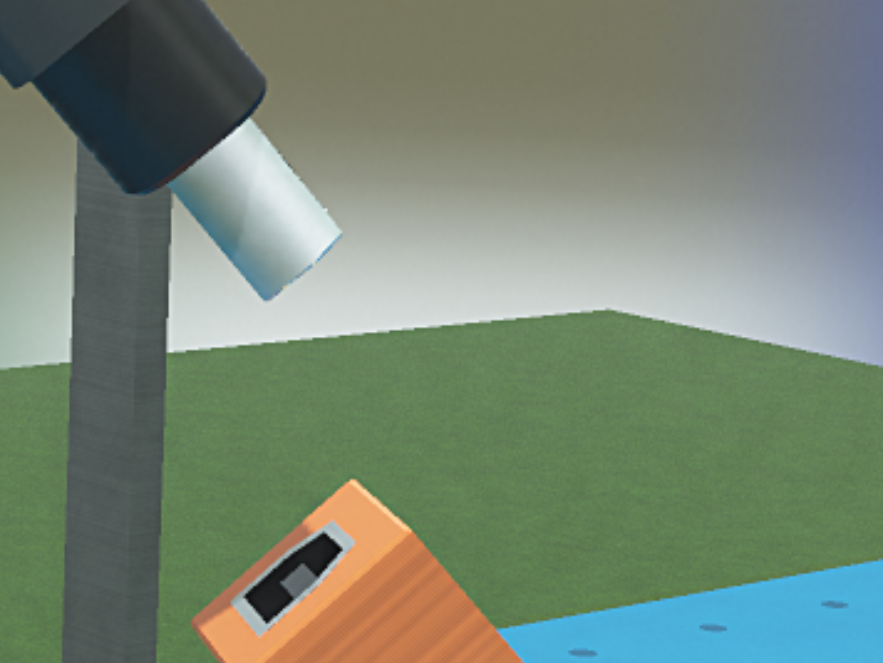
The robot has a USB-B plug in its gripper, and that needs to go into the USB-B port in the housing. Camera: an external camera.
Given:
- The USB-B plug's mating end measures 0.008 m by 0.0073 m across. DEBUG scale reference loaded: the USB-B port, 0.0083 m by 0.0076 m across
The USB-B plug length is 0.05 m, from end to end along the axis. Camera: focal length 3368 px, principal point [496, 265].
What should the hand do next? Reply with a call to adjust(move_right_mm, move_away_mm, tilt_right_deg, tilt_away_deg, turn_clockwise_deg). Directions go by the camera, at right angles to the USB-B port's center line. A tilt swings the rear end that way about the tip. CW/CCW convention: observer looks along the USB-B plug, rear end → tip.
adjust(-14.9, 0.1, 0, 4, -6)

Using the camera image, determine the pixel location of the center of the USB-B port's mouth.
[294, 575]

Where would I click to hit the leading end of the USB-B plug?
[296, 256]

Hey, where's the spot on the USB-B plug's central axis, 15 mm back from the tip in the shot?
[167, 99]

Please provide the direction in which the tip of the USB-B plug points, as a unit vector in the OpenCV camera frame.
[0.58, 0.73, 0.36]

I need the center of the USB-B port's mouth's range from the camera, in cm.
24.6 cm

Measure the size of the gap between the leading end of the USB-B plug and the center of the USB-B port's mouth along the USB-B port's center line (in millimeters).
18.1

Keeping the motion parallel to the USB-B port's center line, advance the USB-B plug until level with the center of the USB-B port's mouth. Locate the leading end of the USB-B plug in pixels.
[451, 441]

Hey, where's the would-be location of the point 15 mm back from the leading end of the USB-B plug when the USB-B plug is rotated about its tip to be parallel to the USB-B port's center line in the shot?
[163, 97]
